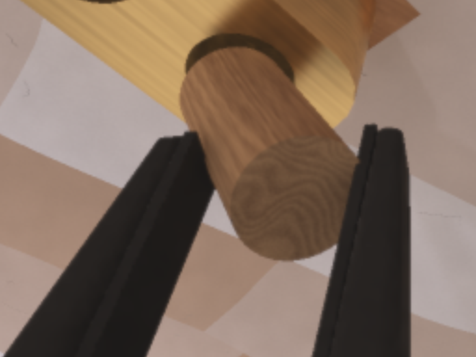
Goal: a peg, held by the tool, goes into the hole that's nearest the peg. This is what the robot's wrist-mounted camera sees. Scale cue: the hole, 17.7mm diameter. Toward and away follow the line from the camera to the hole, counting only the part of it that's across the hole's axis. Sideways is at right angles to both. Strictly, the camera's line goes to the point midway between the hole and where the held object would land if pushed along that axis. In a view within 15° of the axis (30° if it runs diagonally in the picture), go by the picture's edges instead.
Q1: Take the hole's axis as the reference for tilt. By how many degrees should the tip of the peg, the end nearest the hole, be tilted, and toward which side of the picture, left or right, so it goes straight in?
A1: 16° to the right

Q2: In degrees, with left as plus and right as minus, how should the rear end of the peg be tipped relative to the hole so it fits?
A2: +16°

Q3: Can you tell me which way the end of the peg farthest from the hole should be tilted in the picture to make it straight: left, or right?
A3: Left

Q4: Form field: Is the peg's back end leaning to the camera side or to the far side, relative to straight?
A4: The back end leans 29° to the camera side.
